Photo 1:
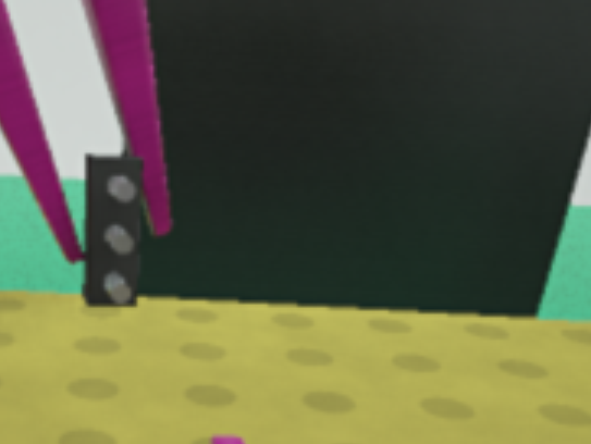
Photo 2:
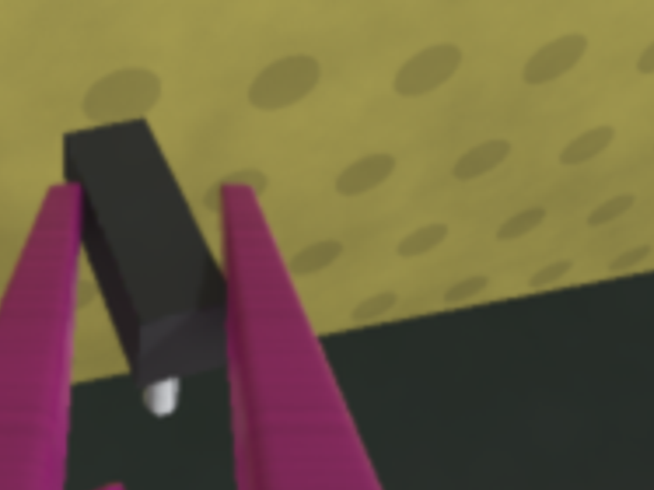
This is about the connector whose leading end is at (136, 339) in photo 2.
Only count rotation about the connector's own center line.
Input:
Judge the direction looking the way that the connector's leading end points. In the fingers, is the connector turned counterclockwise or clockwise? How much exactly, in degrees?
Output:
Counterclockwise, 19 deg
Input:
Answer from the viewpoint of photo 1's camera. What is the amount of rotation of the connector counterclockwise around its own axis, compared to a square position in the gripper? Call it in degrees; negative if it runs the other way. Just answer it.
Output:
-19
